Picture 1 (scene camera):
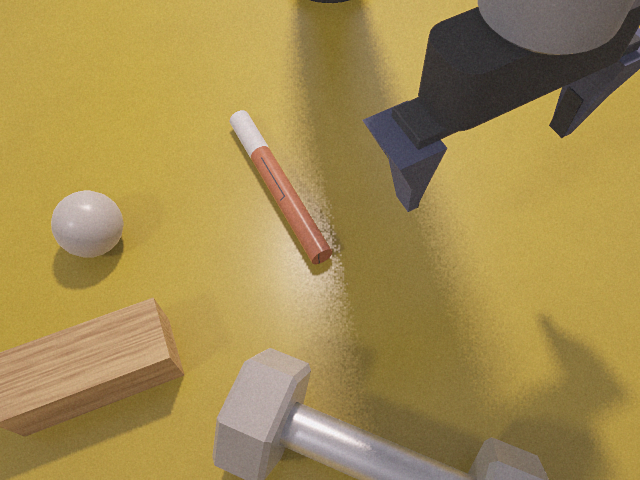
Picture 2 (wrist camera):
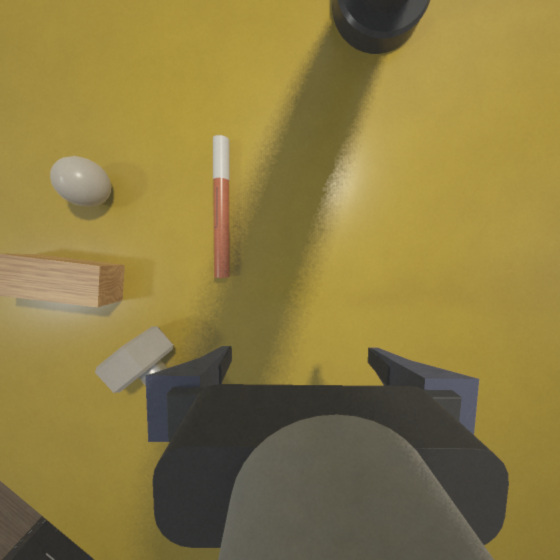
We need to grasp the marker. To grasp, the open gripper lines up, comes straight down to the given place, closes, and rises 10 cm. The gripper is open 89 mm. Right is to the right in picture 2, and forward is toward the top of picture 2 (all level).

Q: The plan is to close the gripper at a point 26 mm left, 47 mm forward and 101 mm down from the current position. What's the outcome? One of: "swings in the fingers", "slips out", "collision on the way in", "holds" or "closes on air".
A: collision on the way in
